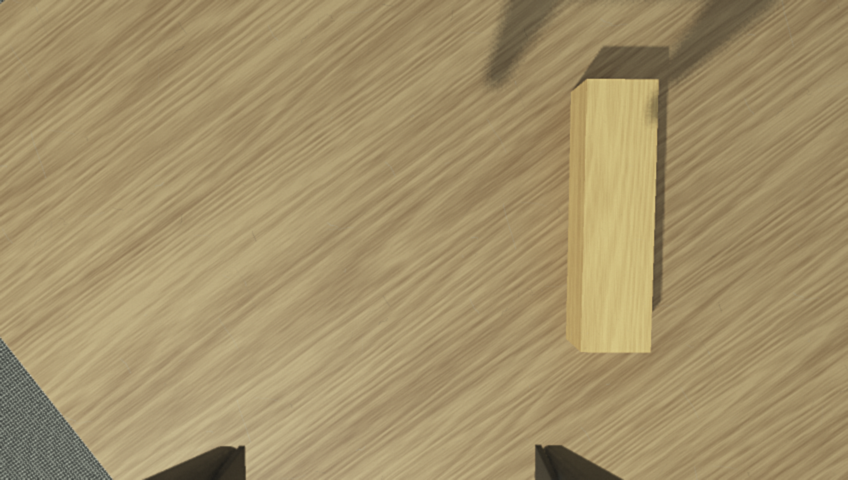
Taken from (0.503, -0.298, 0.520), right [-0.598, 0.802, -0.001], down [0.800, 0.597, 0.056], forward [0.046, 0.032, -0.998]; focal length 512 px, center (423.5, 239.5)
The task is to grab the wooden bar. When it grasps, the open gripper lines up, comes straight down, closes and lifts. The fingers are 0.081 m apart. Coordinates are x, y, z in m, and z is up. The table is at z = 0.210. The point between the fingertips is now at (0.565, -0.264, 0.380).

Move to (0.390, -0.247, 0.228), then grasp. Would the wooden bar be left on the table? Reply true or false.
false

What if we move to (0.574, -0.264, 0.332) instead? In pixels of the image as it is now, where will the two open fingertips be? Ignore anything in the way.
(276, 418) and (493, 417)

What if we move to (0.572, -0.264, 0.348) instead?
(267, 431) and (502, 431)
